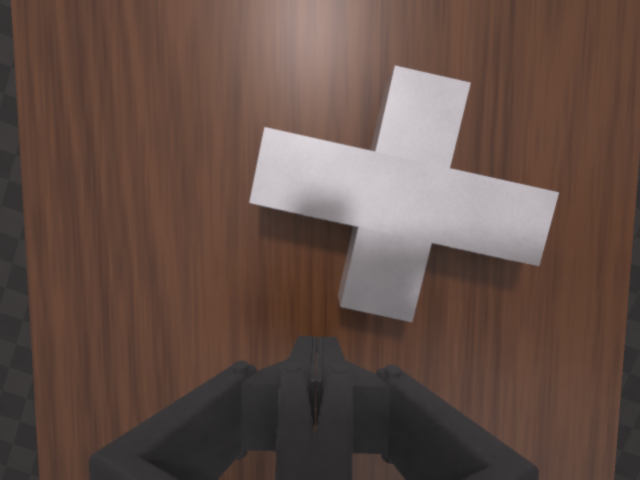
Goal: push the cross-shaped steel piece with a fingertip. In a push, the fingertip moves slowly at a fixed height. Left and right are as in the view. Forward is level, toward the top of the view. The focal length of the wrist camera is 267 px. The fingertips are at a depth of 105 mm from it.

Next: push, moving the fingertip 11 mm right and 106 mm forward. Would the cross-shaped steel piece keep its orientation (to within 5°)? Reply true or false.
false
